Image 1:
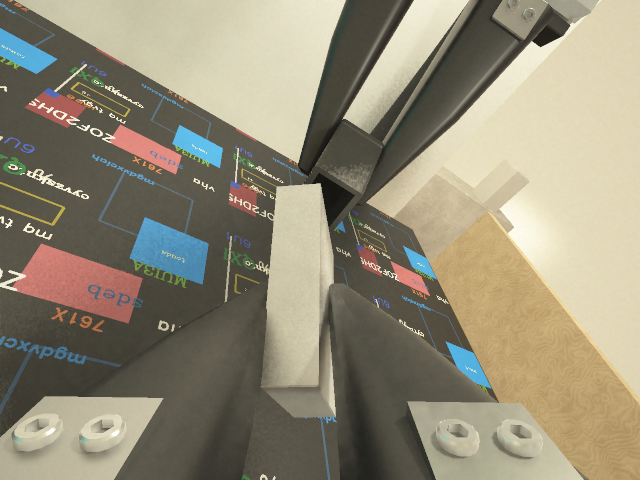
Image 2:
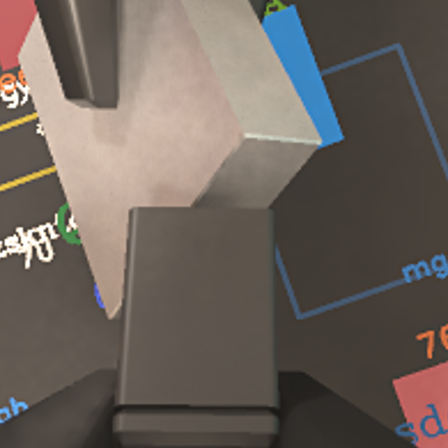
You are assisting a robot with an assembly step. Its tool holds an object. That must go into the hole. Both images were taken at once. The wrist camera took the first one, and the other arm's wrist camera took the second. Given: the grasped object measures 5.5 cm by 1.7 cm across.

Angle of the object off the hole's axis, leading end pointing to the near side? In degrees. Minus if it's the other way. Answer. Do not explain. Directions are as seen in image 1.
1

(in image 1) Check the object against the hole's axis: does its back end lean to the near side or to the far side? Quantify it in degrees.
1 degree to the far side

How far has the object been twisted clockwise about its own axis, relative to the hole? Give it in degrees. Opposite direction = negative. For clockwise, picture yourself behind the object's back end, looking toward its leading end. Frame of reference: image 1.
-30

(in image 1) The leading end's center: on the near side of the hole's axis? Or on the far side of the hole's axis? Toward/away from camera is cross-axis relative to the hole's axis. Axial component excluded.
near side

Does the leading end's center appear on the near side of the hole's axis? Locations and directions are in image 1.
yes

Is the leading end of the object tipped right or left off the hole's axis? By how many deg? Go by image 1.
21 degrees left

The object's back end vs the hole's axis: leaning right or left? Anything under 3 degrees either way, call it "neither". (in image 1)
right

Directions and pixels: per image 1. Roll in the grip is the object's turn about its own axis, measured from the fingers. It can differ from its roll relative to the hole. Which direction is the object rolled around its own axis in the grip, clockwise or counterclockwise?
counterclockwise
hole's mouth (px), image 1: [311, 219]
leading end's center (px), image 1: [308, 224]
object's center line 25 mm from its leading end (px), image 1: [307, 275]
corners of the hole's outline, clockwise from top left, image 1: [318, 172], [355, 195], [305, 255], [276, 238]
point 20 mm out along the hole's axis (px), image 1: [295, 250]
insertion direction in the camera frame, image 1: [0.34, -0.71, 0.61]
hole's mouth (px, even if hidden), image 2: [203, 298]
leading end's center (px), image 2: [207, 238]
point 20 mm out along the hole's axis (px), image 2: [206, 209]
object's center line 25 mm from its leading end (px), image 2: [164, 137]
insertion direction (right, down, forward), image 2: [-0.01, 0.87, -0.49]
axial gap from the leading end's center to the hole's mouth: 9 mm
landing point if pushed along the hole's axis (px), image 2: [206, 281]
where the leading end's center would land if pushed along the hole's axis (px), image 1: [316, 211]

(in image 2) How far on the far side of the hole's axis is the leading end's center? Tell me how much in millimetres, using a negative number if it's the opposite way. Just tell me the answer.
-7
